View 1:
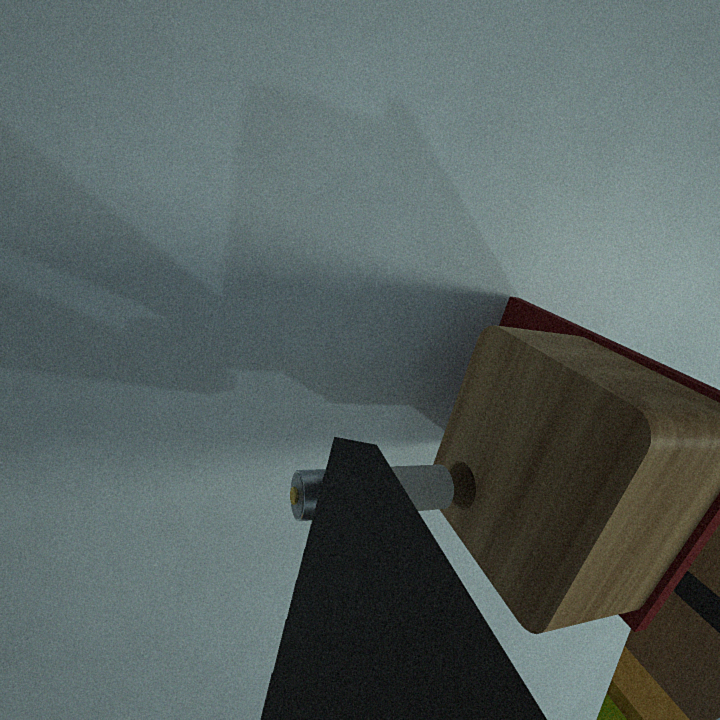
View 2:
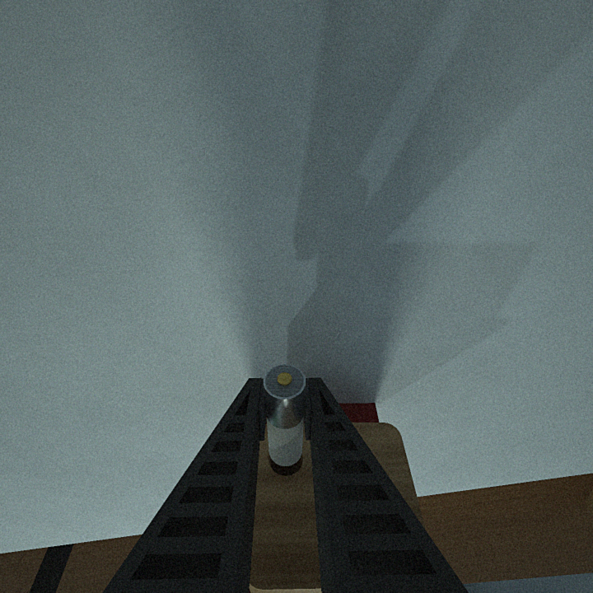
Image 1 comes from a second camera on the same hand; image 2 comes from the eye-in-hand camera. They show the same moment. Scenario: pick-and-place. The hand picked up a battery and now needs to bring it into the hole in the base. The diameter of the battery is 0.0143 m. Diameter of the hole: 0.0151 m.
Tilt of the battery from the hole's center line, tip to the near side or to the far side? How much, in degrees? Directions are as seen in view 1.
0°
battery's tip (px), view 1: (441, 486)
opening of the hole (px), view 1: (460, 485)
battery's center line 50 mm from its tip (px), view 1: (296, 495)
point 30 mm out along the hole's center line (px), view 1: (381, 489)
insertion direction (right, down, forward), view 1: [0.92, 0.06, 0.40]
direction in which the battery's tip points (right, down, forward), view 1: [0.92, 0.06, 0.40]
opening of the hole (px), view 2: (286, 457)
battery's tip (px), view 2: (285, 449)
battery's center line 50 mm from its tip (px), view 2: (284, 380)
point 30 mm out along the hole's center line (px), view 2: (285, 422)
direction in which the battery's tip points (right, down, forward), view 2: [-0.01, 0.75, 0.67]
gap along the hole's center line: 7.5 mm
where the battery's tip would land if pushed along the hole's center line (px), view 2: (285, 457)
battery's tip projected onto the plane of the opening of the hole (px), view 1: (460, 485)
